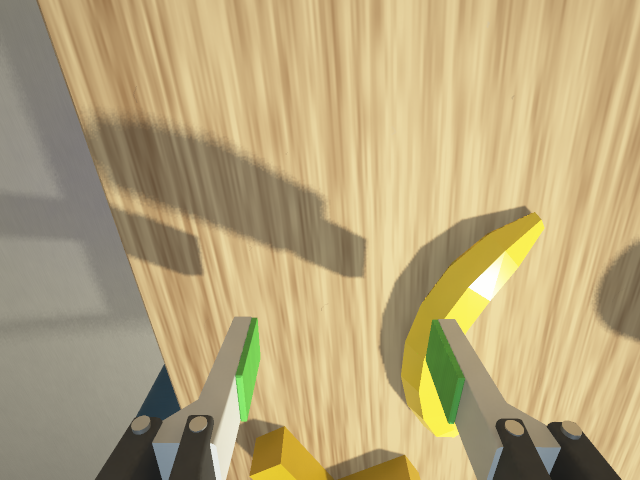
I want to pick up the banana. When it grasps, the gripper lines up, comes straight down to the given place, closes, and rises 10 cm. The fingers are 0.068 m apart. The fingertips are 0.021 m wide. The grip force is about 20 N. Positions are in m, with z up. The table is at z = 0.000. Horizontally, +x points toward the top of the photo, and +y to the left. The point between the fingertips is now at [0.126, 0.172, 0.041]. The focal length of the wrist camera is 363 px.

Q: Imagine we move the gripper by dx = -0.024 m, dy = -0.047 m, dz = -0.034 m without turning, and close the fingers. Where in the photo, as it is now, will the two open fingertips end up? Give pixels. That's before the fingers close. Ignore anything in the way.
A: [364, 331] and [497, 332]

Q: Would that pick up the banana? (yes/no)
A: yes
